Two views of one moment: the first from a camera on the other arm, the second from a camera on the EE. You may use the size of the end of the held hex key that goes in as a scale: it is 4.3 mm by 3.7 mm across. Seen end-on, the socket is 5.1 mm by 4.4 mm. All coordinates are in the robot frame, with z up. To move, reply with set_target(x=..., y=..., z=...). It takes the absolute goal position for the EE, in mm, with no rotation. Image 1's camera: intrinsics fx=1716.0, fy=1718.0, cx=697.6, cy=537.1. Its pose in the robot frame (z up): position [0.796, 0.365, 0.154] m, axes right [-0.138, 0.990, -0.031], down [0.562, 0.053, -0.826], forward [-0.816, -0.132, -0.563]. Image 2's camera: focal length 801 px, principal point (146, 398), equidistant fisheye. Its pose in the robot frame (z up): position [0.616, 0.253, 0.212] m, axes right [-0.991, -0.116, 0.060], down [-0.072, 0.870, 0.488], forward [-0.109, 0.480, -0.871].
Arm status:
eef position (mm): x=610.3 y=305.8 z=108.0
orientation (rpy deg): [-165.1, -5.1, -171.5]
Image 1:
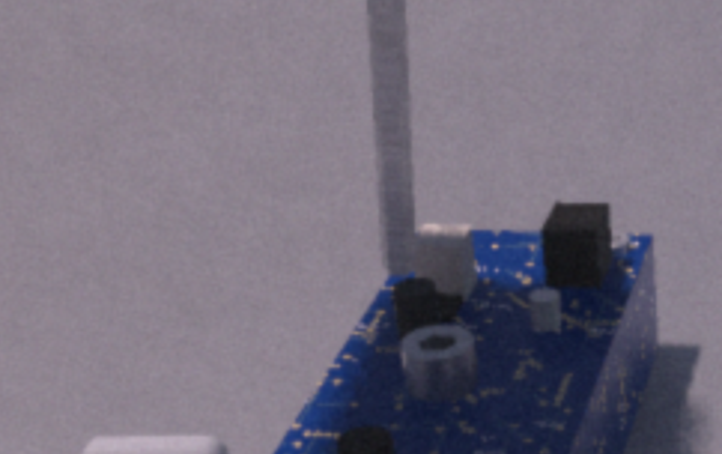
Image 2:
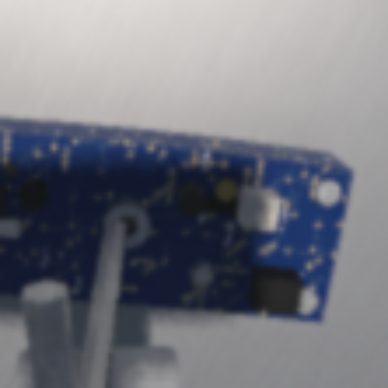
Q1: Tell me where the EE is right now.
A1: x=610.3 y=305.8 z=108.0

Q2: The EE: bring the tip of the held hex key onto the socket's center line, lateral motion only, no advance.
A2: set_target(x=607.4, y=308.5, z=108.0)

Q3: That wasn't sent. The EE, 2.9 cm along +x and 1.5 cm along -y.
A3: set_target(x=639.3, y=290.8, z=108.0)
